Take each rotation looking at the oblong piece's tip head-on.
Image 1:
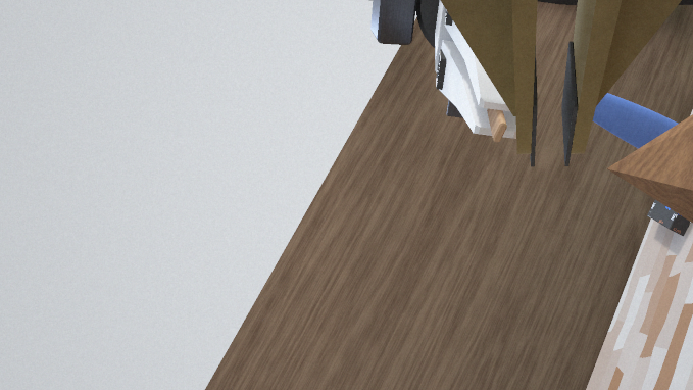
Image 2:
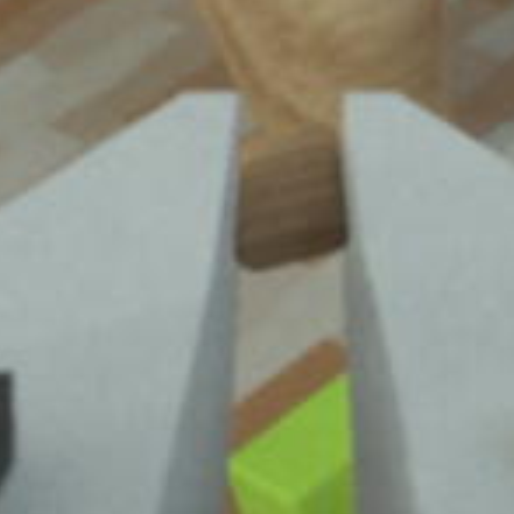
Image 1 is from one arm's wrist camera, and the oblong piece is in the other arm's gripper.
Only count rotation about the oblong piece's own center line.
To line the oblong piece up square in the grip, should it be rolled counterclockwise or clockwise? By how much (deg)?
13.9° counterclockwise
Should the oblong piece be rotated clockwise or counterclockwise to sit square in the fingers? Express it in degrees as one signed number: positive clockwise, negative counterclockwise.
-13.9
